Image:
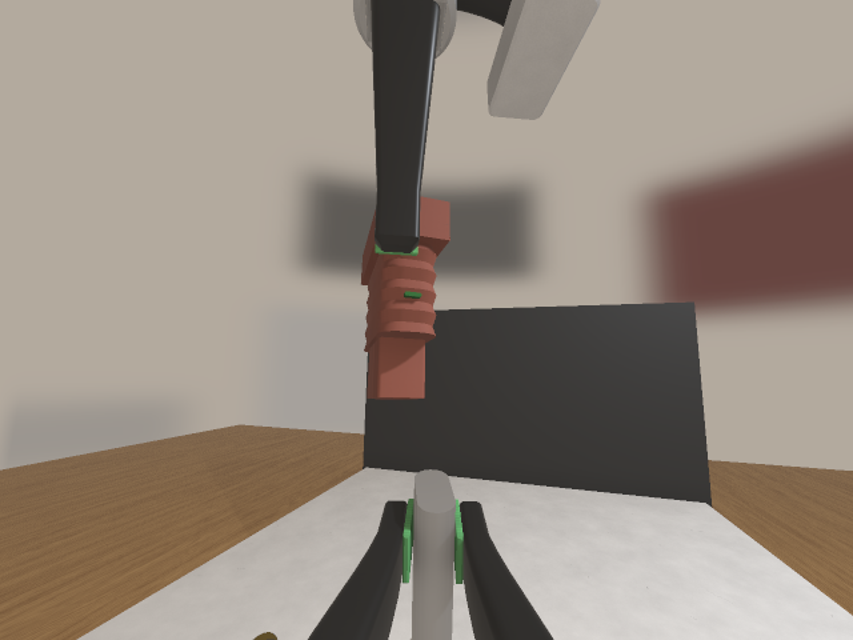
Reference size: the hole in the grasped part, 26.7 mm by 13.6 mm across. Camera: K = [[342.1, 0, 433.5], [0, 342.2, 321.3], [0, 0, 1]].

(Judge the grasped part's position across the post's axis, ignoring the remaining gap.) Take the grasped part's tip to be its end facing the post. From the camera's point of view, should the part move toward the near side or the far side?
Toward the near side.
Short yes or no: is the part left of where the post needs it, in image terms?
Yes
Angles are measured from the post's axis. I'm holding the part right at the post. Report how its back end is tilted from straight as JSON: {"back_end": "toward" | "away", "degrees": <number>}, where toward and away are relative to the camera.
{"back_end": "away", "degrees": 18}
